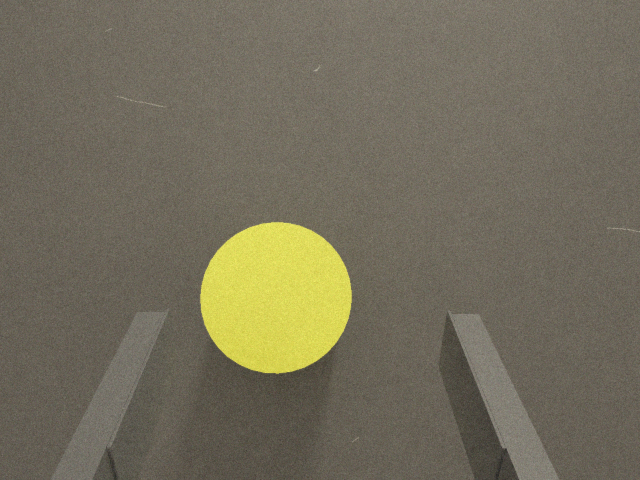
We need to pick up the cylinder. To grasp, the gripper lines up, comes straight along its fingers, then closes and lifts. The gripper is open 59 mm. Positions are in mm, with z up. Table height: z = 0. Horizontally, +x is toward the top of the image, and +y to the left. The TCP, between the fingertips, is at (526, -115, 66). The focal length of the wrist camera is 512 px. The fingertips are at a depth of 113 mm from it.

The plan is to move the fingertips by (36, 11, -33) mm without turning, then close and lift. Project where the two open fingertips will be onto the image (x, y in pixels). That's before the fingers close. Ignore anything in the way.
(170, 214) and (369, 217)

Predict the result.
It slips out of the fingers as they lift.

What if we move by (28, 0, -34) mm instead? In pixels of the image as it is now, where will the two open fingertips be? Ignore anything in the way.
(209, 243) and (408, 245)

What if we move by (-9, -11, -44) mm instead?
(245, 373) and (442, 374)

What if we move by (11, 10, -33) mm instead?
(169, 301) and (375, 303)
